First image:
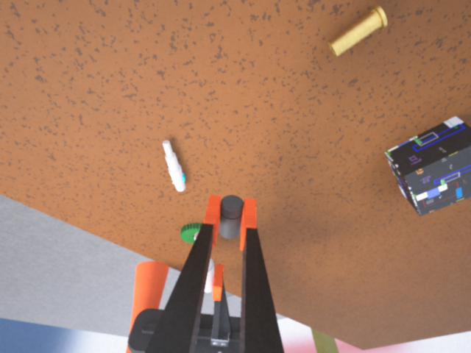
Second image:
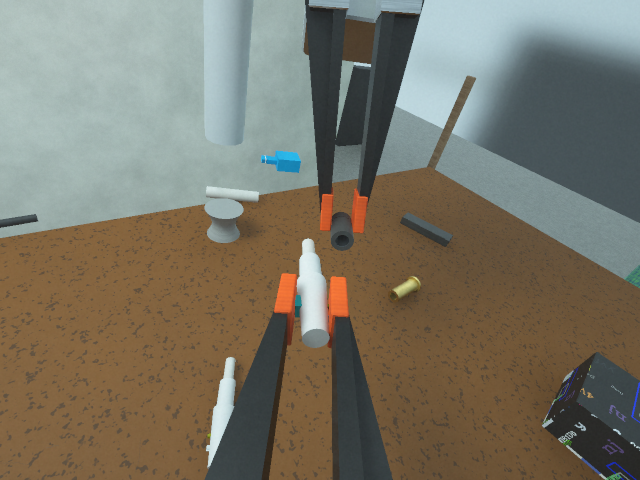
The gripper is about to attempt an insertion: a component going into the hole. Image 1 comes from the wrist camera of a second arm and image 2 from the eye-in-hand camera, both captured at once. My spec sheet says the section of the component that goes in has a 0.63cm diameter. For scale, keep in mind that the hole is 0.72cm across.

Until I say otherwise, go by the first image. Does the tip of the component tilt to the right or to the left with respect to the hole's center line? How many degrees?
5.5 deg left
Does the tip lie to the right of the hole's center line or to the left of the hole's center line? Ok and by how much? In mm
18 mm left
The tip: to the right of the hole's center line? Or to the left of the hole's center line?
Left
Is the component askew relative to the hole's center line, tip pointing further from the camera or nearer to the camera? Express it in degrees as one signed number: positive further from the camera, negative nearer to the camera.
0.7
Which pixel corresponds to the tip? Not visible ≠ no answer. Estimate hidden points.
[199, 235]
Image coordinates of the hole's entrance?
[229, 230]
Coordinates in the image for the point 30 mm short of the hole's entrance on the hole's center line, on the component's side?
[226, 257]
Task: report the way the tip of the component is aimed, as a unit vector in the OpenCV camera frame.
[-0.02, -0.78, -0.63]
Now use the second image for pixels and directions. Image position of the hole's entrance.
[342, 241]
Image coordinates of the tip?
[308, 243]
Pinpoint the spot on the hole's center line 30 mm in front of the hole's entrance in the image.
[344, 274]
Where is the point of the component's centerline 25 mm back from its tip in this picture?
[310, 272]
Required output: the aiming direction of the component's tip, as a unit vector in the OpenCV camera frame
[-0.07, -0.53, 0.85]
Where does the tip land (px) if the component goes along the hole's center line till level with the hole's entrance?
[308, 237]
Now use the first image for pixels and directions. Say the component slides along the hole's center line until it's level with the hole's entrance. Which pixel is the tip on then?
[199, 228]
